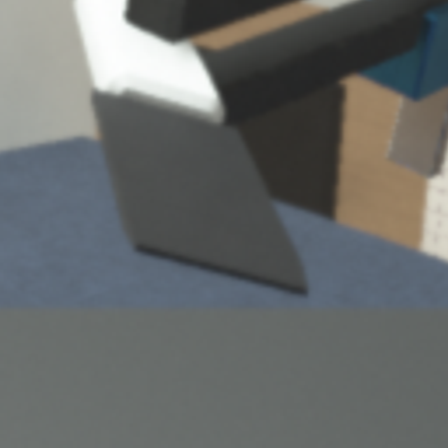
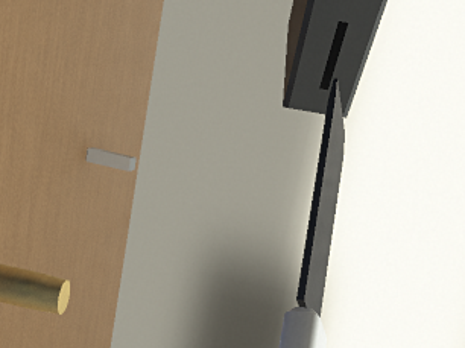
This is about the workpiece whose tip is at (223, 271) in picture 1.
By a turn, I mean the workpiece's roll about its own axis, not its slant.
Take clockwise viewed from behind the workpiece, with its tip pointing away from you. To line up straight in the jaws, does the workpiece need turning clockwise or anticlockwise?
clockwise
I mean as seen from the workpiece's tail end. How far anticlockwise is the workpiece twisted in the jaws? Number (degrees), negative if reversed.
+10
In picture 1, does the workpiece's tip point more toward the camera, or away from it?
toward
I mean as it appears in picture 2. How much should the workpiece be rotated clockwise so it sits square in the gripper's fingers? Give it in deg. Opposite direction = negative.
+10
